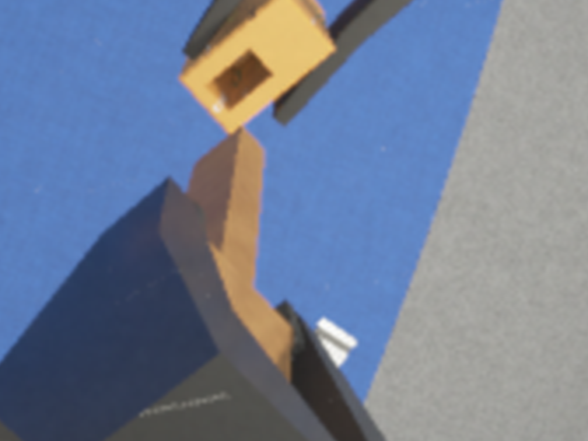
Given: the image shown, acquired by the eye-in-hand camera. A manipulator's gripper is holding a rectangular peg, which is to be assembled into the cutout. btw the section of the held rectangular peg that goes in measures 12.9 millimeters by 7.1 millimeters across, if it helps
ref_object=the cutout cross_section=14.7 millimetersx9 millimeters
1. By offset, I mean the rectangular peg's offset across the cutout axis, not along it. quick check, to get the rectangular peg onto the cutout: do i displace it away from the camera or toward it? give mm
toward the camera, 5.8 mm
